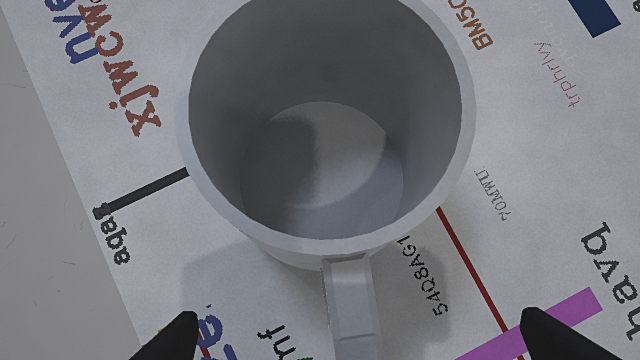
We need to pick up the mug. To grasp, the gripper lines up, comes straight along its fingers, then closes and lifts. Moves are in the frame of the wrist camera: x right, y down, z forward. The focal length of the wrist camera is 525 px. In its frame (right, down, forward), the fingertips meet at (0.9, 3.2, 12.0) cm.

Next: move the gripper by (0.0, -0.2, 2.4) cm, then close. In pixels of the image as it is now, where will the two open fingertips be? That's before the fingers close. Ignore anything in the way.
(217, 292) and (485, 289)

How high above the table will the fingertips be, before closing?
6.5 cm

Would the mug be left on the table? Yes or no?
No

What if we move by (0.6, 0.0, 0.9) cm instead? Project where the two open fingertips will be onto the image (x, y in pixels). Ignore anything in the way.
(232, 313) and (531, 309)

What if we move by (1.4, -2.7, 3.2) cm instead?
(270, 198) and (525, 195)
